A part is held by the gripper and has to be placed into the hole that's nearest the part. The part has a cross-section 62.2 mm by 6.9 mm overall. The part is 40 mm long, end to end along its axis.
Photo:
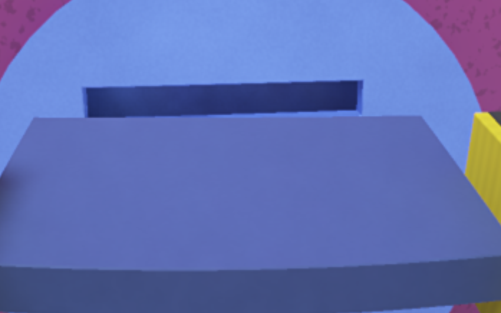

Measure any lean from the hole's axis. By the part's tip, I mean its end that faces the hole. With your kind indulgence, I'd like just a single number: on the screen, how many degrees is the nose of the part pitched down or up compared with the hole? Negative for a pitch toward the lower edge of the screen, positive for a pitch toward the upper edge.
+7°
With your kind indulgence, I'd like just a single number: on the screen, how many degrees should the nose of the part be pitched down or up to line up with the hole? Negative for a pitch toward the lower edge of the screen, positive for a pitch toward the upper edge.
-7°
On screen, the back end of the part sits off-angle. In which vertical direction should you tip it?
Up
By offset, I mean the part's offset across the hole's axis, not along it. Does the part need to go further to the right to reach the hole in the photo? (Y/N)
Y
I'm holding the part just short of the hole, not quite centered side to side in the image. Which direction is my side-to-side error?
Leftward.
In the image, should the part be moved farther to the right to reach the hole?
Yes
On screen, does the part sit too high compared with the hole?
Yes
